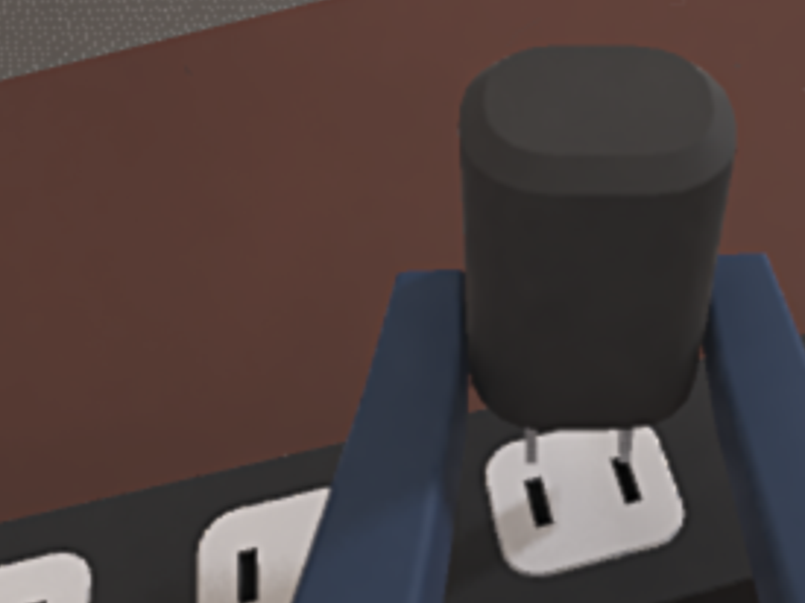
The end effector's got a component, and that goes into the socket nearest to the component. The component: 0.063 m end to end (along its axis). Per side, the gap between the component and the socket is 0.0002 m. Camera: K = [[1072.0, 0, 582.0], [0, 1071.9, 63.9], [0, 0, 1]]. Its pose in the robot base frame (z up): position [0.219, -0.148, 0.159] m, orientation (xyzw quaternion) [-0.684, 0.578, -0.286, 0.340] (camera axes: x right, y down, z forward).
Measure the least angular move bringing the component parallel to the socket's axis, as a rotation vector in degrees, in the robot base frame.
[-3, 1, 0]

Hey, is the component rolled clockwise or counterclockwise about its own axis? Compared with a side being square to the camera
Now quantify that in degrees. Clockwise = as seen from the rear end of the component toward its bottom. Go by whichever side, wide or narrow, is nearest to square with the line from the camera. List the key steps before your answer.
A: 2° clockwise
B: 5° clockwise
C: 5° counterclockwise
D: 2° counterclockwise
Across its bottom, its midline runs from (525,445) to (628,443)
Square to the camera, that would run from (525,440) to (628,447)
So it's rolled about 5° counterclockwise
So: C

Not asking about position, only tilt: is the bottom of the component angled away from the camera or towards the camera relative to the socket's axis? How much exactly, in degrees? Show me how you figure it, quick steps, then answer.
If it were straight, the component would be seen about 33° from end-on
It's seen about 32° from end-on
Its rear end leans 33 - 32 = 1° towards the camera, so its bottom points away from the camera
So: Away, 1°

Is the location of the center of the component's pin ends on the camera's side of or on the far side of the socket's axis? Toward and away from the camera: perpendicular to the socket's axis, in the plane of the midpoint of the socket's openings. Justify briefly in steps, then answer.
Bottom at (577,444), socket at (582,490)
Gap along the axis ≈ 6.5 mm
Pushed straight in, it lands at (577,470)
Its miss has a component of 19.6 px away from the camera
Scale that way ≈ 6.49 px/mm
Offset = 19.6 / 6.49 = 3.0 mm
So: Far side

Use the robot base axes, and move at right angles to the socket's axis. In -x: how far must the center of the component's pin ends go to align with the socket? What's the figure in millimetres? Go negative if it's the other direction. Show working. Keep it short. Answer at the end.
Move right ≈ 0.8 mm, along [0.18, -0.98, 0.00]
Move away from the camera ≈ -3.0 mm, along [0.98, 0.18, 0.00]
x: 0.8 × 0.18 + -3.0 × 0.98 = -2.8 mm
So: 2.8

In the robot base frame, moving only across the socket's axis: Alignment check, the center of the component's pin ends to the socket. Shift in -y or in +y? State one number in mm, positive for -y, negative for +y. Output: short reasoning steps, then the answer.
Move right ≈ 0.8 mm, along [0.18, -0.98, 0.00]
Move away from the camera ≈ -3.0 mm, along [0.98, 0.18, 0.00]
y: 0.8 × -0.98 + -3.0 × 0.18 = -1.3 mm
So: 1.3

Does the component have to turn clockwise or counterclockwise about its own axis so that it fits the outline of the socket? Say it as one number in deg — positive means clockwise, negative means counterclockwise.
-13

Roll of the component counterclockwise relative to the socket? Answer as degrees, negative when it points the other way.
-13

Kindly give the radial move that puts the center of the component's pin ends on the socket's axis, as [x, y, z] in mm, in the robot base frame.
[-2.8, -1.3, 0.0]

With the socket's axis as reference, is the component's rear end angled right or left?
Right

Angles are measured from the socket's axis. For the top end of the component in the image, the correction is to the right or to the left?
left

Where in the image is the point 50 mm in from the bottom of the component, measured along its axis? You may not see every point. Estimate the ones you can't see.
(593,187)

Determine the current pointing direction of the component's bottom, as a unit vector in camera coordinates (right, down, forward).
[-0.04, 0.78, 0.62]

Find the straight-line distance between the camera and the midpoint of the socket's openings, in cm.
16.1 cm

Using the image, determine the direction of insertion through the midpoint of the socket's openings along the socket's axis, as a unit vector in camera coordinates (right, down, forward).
[0.00, 0.80, 0.60]

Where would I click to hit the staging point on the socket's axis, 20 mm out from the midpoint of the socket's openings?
(582,403)

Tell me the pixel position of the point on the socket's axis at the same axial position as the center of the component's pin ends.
(582,463)
